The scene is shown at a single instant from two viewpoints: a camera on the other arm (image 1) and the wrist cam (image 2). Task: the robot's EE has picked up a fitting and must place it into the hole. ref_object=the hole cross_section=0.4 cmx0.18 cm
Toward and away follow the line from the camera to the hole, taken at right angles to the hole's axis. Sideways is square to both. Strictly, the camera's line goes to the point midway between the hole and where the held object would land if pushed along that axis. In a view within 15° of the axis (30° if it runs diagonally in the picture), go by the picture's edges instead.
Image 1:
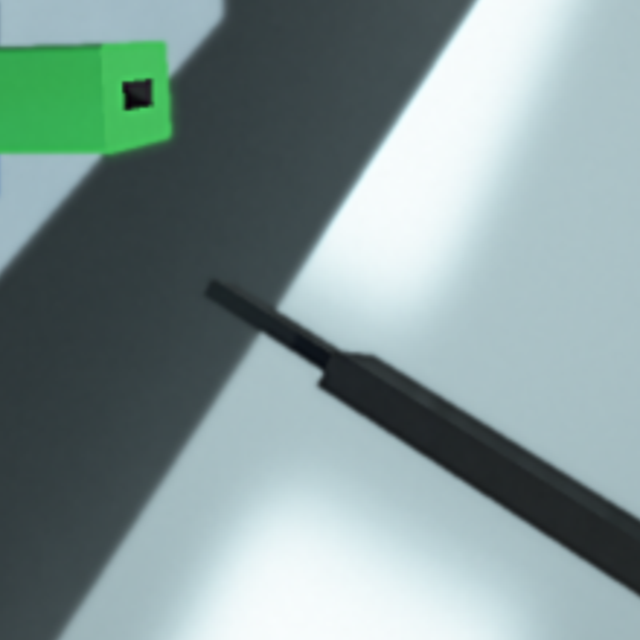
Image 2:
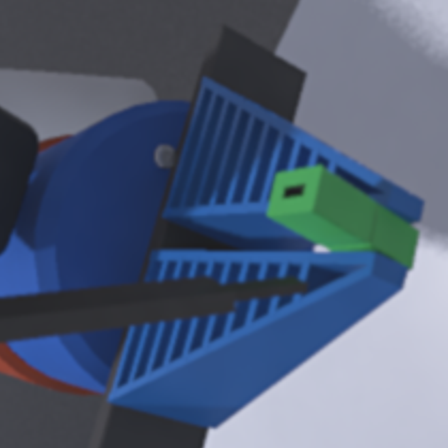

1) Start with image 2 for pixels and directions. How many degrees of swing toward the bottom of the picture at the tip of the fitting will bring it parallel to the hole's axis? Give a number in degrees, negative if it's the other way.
27
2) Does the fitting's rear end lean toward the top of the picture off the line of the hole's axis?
No
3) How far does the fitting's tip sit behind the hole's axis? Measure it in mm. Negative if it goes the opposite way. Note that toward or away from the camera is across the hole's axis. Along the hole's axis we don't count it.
-12.1
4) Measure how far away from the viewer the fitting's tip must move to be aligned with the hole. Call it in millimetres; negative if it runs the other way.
12.1
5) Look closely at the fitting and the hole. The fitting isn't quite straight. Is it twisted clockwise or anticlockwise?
clockwise
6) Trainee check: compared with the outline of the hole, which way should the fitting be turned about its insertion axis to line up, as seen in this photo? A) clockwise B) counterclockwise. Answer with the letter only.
B
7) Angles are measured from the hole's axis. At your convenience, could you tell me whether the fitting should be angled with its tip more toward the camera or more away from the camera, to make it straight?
Away
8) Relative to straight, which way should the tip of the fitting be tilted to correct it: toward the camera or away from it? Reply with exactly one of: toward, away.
away
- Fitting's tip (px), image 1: (218, 288)
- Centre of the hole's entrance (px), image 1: (138, 94)
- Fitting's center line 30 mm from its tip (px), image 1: (607, 534)
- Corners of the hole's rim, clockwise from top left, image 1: (122, 82), (152, 78), (153, 105), (123, 111)
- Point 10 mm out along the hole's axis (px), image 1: (289, 91)
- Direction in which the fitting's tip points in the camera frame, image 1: [-0.82, -0.40, 0.41]
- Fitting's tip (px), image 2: (300, 284)
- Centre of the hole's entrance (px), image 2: (293, 191)
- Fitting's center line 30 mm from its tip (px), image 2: (59, 312)
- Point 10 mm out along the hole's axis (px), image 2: (241, 159)
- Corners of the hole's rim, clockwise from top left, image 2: (284, 187), (305, 183), (303, 195), (282, 199)
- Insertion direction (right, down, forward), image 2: [0.68, 0.29, 0.67]
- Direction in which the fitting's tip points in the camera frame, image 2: [0.85, -0.12, 0.51]
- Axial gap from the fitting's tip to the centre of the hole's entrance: 1.8 mm
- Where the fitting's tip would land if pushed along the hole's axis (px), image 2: (309, 288)
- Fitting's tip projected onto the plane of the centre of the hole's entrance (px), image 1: (194, 287)
